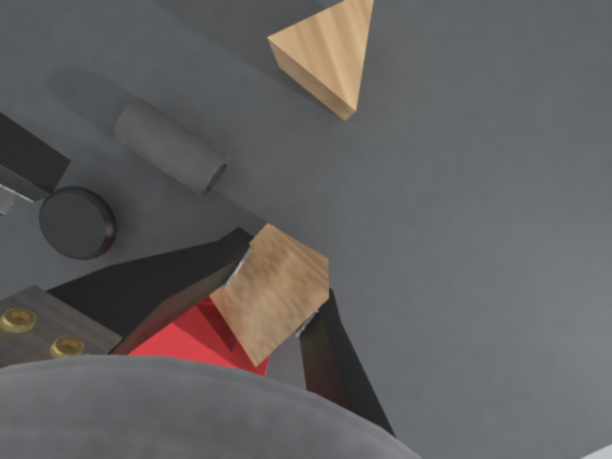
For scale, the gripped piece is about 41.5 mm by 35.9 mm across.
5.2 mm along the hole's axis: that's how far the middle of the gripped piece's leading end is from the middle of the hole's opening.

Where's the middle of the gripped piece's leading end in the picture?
(245, 322)

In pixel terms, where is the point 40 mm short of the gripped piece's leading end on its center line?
(301, 265)

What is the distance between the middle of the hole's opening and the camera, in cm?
16.9 cm

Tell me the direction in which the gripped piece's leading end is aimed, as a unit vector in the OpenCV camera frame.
[-0.67, 0.70, 0.24]

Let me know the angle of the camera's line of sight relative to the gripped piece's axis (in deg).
58°

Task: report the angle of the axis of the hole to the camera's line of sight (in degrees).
59°

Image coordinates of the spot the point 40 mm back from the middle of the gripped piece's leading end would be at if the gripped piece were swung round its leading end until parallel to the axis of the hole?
(297, 260)

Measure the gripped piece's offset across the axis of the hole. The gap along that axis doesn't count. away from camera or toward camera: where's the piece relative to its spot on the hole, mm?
toward camera, 2.2 mm

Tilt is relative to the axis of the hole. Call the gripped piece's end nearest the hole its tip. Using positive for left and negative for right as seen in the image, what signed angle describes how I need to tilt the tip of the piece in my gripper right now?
-5°

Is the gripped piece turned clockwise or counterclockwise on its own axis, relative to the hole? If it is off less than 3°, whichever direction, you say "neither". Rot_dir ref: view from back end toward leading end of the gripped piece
neither

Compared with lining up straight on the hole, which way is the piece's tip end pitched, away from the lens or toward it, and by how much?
Away from the lens, 3°

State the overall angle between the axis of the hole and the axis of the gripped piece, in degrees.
5°
